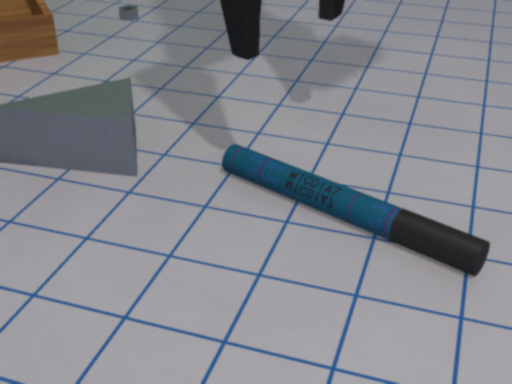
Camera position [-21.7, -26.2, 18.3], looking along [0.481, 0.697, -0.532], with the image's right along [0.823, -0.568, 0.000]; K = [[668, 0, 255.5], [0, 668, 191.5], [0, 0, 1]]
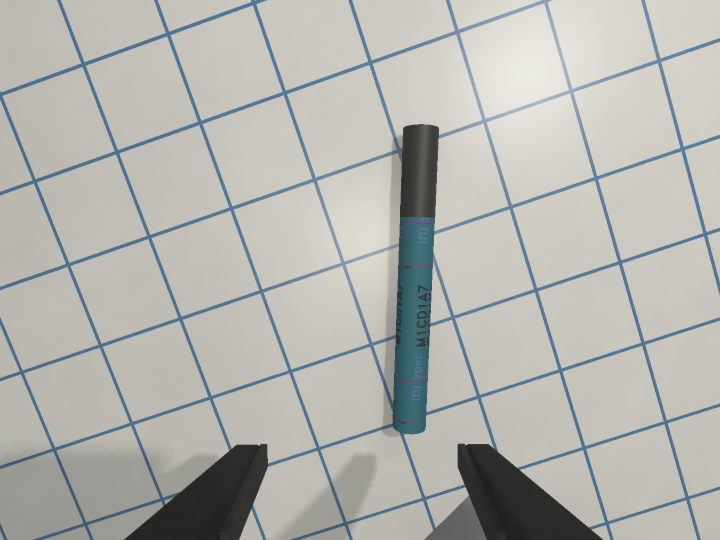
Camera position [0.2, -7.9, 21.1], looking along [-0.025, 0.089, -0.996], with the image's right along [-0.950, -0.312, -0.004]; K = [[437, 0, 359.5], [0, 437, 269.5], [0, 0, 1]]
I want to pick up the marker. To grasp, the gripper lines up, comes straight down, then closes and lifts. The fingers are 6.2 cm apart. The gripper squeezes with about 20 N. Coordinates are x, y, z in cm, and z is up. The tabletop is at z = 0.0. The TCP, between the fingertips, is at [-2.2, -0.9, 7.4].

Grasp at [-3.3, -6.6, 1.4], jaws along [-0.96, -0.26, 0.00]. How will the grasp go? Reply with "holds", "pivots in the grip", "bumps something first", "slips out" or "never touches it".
slips out
